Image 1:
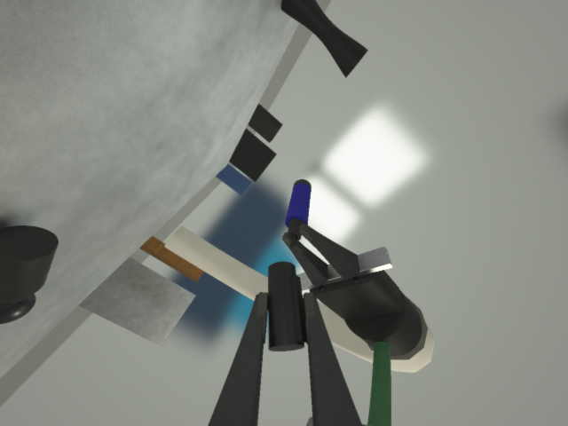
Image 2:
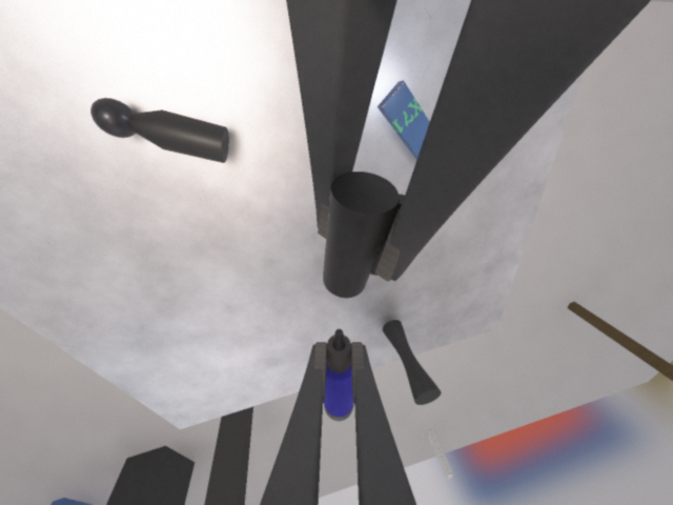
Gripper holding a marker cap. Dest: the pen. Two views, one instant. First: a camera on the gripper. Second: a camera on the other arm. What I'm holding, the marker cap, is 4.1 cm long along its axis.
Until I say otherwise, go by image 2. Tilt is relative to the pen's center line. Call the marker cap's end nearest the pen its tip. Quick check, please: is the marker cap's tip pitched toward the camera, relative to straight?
No

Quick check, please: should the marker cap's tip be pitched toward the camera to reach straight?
Yes

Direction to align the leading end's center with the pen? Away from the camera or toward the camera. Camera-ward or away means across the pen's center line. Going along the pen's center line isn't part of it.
Toward

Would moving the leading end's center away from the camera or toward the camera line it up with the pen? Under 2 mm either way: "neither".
Toward

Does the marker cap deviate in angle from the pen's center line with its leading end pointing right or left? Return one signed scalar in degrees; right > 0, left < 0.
-6.2

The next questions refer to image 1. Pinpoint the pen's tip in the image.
(292, 246)

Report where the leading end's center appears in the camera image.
(281, 268)

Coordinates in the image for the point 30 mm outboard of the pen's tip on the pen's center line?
(286, 283)

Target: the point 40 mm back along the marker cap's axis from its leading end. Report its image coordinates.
(286, 345)

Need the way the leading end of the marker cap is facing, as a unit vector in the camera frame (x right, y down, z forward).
[-0.07, -0.72, 0.69]

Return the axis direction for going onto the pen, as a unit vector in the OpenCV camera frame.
[0.16, -0.64, 0.75]

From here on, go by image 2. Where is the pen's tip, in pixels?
(339, 332)

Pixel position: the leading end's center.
(344, 278)

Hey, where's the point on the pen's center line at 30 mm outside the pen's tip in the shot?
(339, 283)

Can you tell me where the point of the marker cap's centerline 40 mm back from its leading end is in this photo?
(364, 194)

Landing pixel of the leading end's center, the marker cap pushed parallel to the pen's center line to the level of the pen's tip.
(343, 316)

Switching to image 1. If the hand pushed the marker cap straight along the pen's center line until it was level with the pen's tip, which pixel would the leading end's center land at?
(287, 238)
